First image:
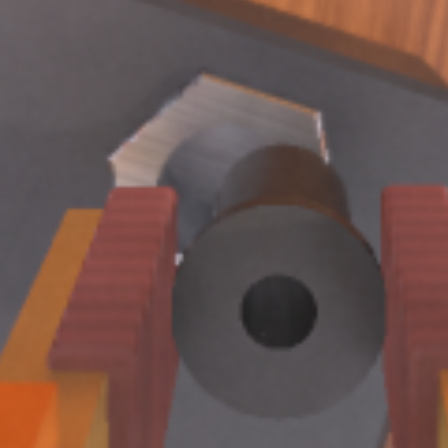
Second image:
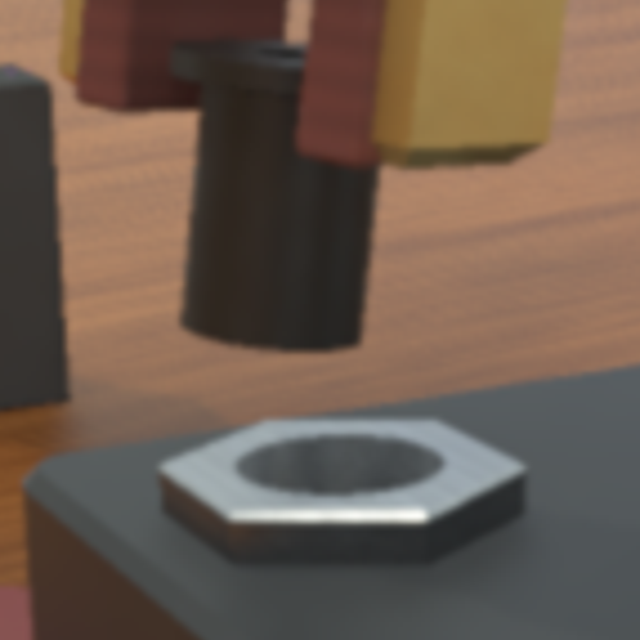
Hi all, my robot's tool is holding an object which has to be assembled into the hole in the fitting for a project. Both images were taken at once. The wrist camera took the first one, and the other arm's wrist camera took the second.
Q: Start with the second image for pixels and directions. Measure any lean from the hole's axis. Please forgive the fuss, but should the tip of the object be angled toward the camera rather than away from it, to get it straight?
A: No
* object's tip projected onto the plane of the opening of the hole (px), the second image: (275, 452)
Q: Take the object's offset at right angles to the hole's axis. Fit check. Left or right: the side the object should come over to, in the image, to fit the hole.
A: Right
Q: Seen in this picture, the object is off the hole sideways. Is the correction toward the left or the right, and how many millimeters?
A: Toward the right, 5.0 mm
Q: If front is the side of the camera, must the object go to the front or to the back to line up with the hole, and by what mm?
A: To the front, 3.5 mm.
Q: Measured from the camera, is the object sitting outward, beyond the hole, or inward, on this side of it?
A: Outward
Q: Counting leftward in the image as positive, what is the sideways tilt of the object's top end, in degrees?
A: -7.7°
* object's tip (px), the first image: (282, 210)
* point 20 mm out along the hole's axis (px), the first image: (227, 254)
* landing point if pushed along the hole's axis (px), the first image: (277, 185)
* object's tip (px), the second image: (270, 331)
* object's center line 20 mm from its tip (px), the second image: (295, 80)
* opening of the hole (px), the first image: (226, 197)
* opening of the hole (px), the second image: (339, 463)
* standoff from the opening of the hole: 10.0 mm
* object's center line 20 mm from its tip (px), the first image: (279, 301)
